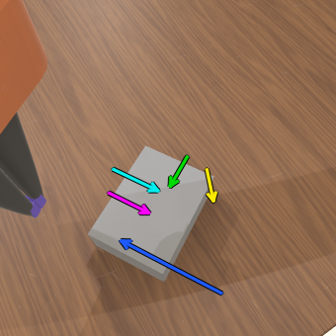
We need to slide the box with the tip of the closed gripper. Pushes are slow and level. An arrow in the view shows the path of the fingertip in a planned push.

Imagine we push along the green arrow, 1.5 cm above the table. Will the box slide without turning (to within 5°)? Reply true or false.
true
